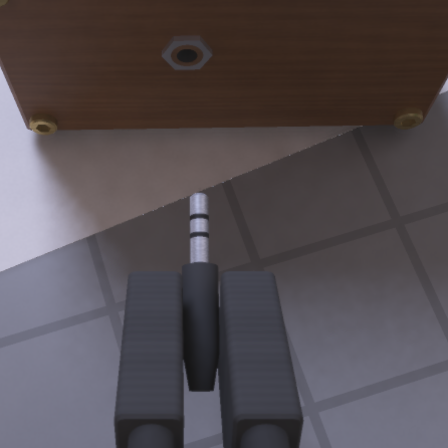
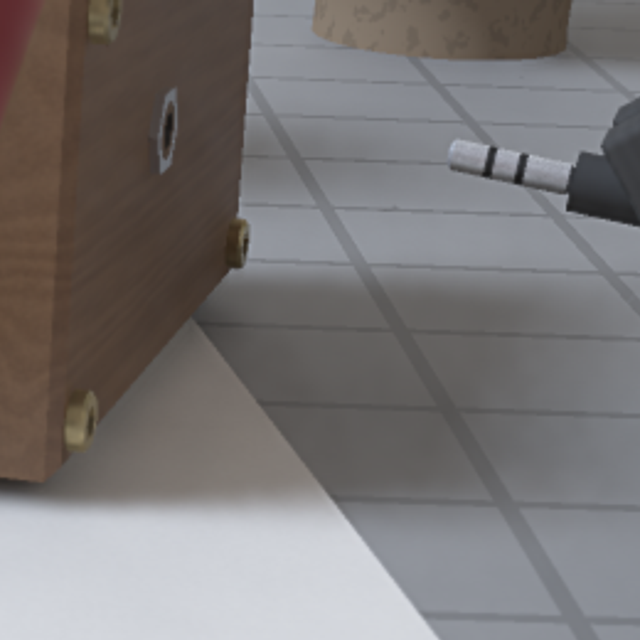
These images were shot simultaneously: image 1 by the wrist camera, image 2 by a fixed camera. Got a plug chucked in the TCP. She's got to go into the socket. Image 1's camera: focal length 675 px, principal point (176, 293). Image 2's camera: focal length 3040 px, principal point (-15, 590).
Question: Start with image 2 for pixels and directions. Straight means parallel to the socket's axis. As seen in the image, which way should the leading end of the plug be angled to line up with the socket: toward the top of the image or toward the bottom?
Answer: bottom
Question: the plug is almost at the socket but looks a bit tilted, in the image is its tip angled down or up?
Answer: its tip is angled up.
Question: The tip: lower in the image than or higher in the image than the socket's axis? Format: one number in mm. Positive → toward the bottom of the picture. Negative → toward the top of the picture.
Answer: -0.5
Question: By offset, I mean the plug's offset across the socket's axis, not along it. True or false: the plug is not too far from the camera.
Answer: False
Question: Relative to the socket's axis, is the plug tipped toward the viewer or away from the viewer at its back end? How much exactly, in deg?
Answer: Away, 1 degree
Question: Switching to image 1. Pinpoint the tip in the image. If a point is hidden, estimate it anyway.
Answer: (199, 195)
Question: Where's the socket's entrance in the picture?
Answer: (187, 55)
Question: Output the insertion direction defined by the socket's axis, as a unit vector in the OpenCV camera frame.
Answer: [0.00, -0.95, 0.32]
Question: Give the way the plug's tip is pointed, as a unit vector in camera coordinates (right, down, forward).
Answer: [0.00, -0.98, 0.20]
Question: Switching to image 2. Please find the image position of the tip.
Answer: (449, 153)
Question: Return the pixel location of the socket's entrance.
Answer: (168, 130)
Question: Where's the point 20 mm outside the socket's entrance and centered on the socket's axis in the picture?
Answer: (342, 147)
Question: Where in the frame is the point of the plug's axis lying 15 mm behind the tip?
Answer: (582, 182)
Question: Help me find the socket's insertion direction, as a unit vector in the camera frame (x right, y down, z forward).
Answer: [-0.96, -0.13, 0.24]
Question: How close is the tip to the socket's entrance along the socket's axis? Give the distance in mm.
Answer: 31.7 mm
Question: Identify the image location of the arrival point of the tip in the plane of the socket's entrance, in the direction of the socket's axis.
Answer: (172, 126)
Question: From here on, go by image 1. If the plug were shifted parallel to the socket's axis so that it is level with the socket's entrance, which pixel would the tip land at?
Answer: (197, 55)
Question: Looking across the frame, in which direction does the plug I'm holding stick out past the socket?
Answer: To the right.
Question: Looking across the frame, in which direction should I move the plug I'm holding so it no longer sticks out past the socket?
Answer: To the left.
